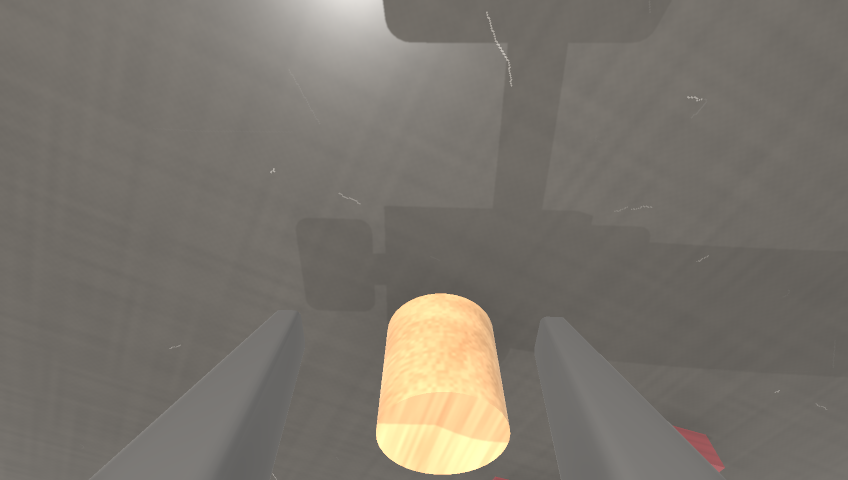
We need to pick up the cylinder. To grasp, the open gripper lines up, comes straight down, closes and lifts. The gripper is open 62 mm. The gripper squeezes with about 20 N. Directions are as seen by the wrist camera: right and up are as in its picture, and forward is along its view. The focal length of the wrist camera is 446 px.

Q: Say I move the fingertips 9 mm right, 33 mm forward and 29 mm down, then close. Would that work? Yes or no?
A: Yes

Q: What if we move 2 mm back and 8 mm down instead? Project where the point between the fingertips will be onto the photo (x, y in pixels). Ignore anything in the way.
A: [420, 365]

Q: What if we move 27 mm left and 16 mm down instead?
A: [317, 390]
